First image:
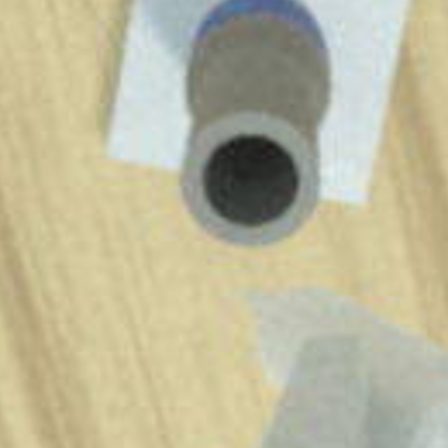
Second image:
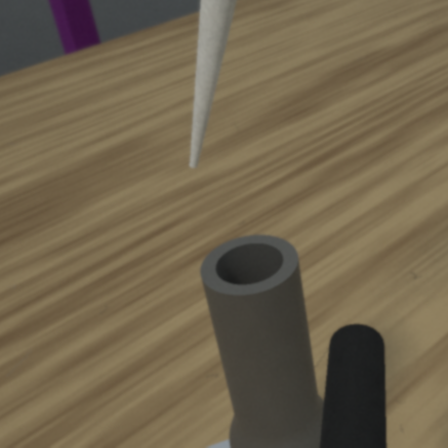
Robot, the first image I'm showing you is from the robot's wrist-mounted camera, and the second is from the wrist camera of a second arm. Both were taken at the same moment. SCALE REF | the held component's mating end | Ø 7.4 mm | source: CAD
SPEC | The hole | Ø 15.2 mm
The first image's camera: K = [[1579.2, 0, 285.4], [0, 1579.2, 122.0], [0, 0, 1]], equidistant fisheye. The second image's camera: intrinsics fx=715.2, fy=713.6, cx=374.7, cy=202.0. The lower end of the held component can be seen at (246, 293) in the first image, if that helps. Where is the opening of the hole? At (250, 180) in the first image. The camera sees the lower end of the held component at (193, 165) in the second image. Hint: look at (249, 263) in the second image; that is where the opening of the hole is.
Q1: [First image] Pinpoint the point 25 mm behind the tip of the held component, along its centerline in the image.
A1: (276, 315)
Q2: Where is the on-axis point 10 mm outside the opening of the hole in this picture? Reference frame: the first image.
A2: (249, 201)
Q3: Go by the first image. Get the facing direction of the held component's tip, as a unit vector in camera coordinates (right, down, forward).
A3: [-0.17, 0.00, 0.99]
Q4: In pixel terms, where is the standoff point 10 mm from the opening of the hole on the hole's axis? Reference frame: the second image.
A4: (242, 226)
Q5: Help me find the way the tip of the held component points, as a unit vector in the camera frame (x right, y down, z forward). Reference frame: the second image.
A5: [-0.26, 0.81, 0.53]
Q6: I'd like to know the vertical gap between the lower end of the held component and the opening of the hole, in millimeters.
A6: 28.2
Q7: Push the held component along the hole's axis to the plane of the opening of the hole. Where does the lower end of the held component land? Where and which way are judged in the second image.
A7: (218, 276)
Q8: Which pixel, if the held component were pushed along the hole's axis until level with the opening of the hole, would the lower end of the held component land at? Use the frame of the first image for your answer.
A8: (251, 227)
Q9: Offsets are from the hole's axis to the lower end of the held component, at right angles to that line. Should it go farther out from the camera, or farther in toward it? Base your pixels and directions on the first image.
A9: Farther in toward the camera, 7.6 mm.
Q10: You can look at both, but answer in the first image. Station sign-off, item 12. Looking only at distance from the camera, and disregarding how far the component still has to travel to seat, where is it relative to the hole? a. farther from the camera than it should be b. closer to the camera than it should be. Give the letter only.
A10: a
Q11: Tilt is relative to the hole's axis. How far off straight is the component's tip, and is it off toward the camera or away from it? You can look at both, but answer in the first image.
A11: 16°, away from the camera
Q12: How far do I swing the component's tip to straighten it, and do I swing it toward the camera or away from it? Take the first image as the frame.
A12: 16°, toward the camera
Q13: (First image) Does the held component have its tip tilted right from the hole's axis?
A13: No
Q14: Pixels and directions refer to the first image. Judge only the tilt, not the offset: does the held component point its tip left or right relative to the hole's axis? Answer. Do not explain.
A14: Left
